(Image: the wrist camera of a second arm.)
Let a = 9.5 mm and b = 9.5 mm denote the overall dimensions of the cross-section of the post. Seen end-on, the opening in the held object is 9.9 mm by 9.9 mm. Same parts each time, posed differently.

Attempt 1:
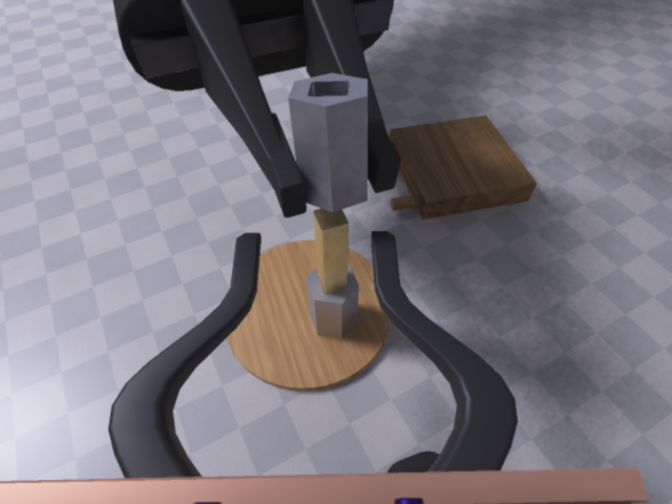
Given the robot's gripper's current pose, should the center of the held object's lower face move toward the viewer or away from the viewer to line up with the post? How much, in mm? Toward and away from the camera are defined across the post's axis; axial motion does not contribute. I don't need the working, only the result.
4.3 mm away
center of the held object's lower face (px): (335, 191)
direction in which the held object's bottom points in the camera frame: [0.05, 0.75, 0.66]

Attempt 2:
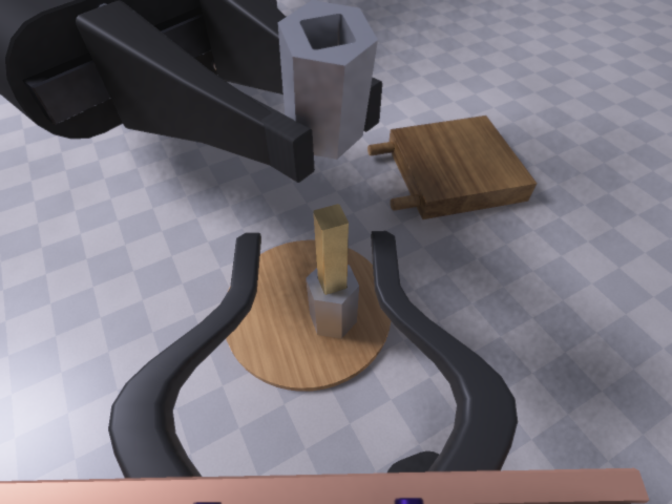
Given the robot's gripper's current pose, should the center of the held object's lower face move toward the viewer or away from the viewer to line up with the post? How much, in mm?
3.9 mm toward
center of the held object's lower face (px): (324, 130)
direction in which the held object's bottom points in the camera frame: [-0.05, 0.44, 0.89]

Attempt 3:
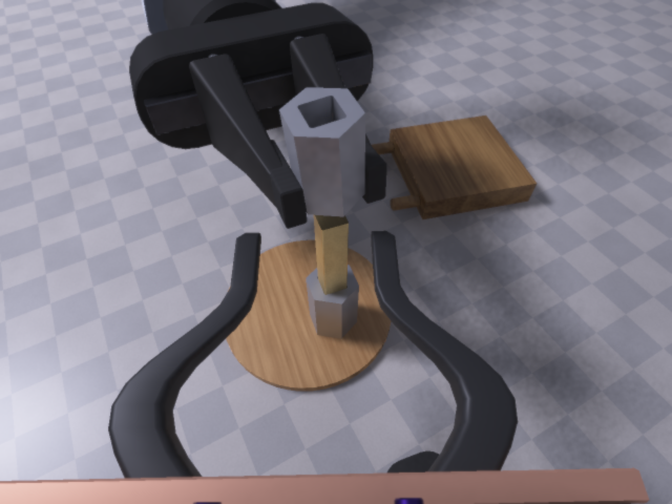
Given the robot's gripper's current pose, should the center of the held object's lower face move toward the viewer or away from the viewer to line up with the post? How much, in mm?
0.1 mm toward
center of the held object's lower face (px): (329, 192)
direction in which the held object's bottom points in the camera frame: [0.05, 0.55, 0.83]

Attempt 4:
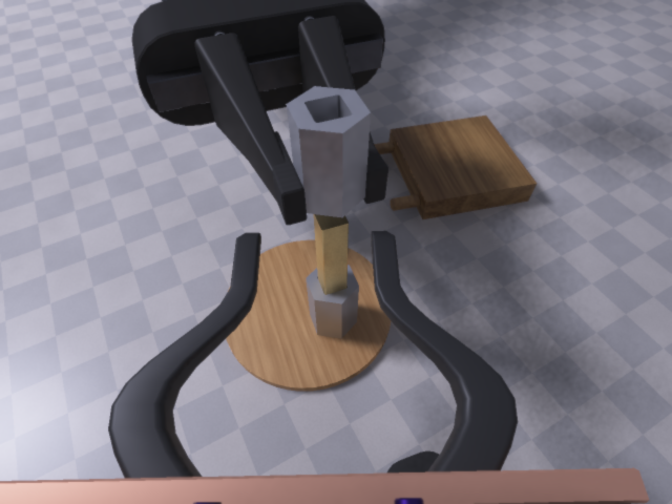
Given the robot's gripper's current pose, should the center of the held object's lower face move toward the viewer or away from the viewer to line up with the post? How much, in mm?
0.0 mm
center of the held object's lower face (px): (330, 193)
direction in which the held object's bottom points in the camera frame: [0.01, 0.61, 0.79]

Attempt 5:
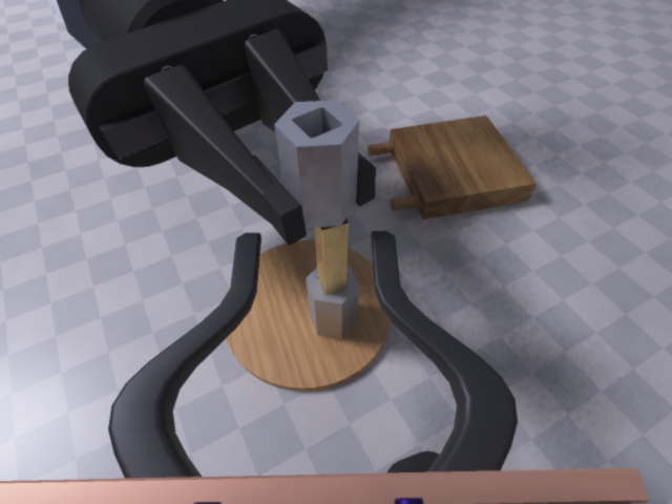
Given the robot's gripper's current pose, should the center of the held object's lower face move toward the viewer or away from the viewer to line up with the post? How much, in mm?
2.0 mm away
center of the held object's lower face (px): (321, 204)
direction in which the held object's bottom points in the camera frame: [0.01, 0.61, 0.79]

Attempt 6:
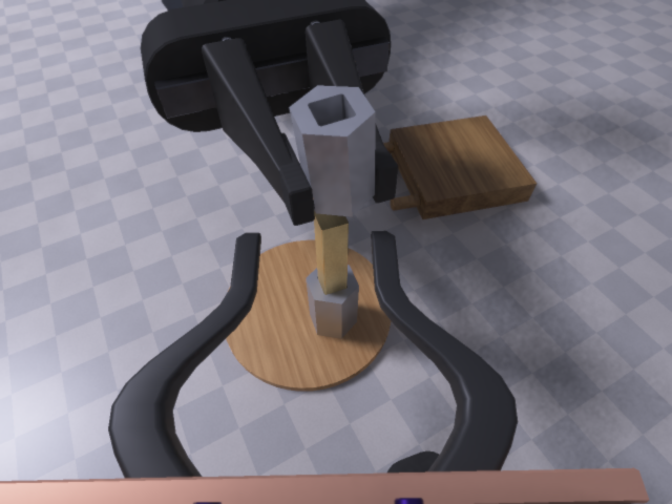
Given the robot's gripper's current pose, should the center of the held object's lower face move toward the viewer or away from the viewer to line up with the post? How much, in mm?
0.6 mm away
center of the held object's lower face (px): (339, 191)
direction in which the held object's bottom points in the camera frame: [0.07, 0.56, 0.83]

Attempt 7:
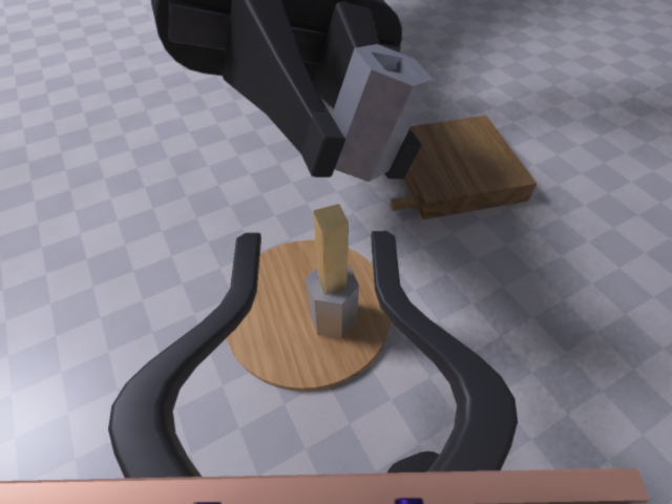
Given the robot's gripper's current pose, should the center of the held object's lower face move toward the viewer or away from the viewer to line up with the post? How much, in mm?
6.8 mm toward
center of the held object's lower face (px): (355, 159)
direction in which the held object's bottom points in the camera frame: [-0.30, 0.66, 0.68]

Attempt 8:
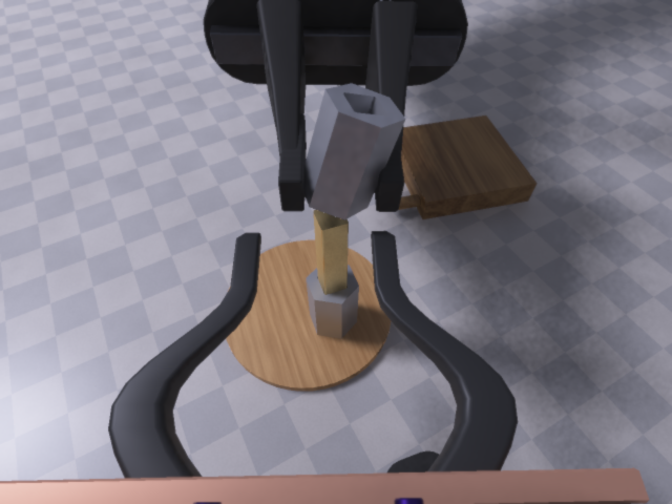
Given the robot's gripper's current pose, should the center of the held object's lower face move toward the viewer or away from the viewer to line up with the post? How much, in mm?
3.1 mm away
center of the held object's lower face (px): (333, 196)
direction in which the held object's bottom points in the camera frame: [-0.27, 0.68, 0.68]
